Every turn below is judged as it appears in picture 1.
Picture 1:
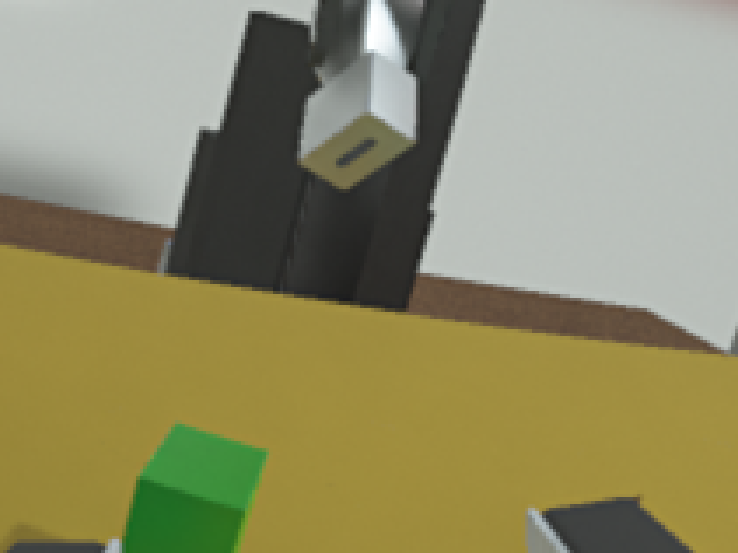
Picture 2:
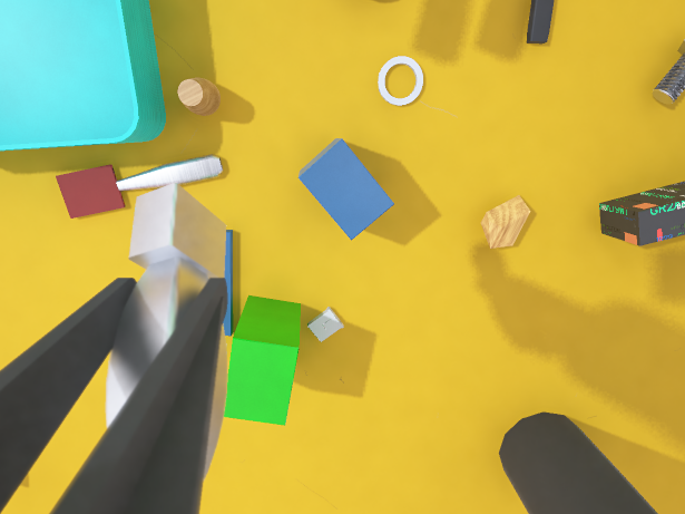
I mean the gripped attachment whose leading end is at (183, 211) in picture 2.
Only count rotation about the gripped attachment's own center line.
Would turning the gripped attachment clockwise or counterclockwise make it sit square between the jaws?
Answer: Counterclockwise
